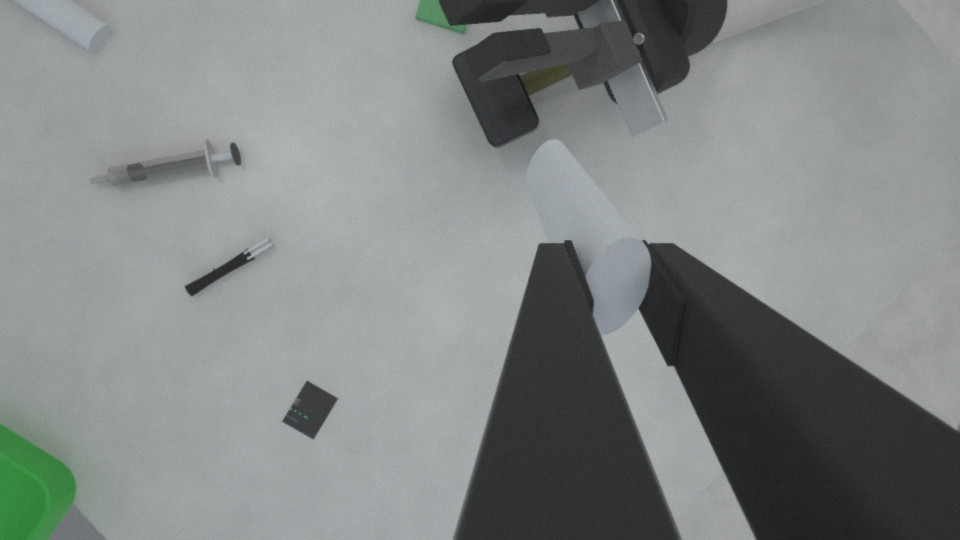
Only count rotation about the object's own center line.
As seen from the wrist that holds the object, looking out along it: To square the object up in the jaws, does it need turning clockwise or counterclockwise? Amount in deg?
15.7° counterclockwise
